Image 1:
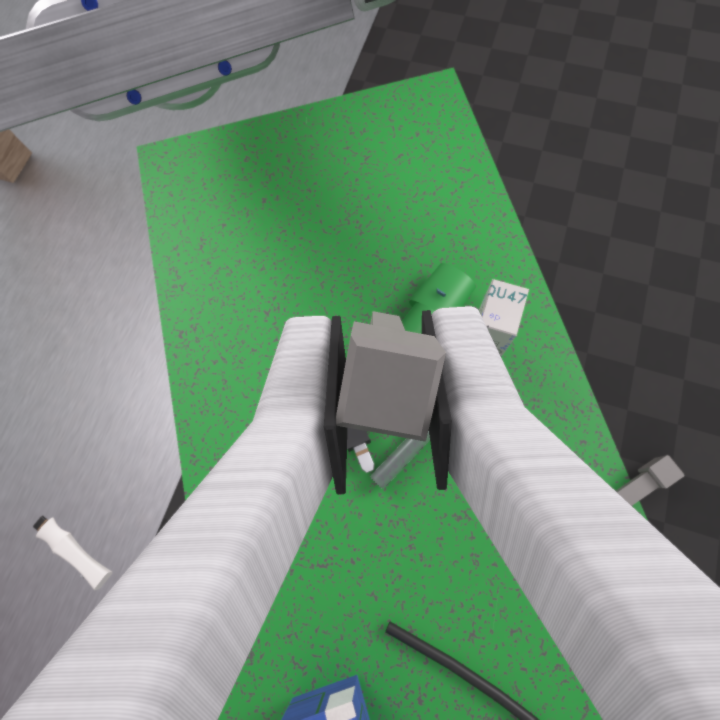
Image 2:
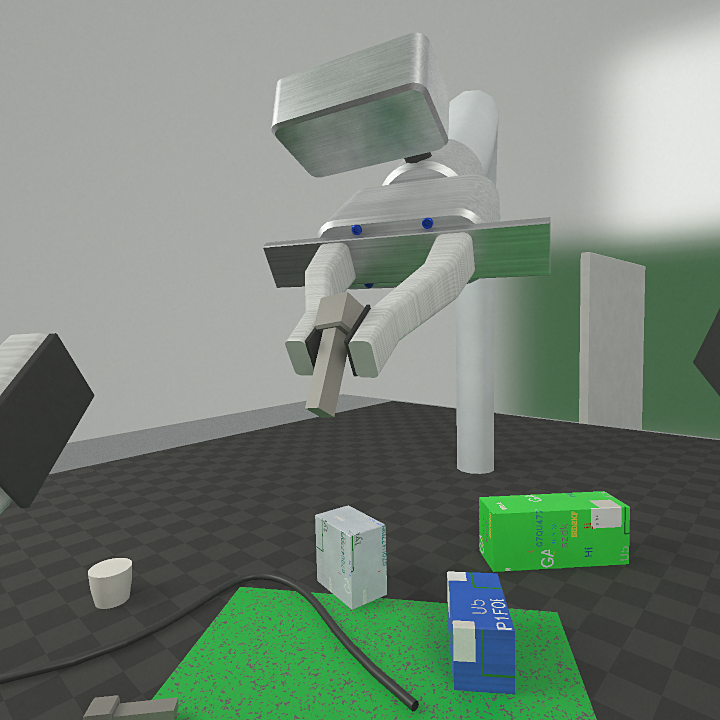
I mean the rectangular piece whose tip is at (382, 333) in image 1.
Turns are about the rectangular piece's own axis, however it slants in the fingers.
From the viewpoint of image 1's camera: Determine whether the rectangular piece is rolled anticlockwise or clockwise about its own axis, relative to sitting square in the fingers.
clockwise
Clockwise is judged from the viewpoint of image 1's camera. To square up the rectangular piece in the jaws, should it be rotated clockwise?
no
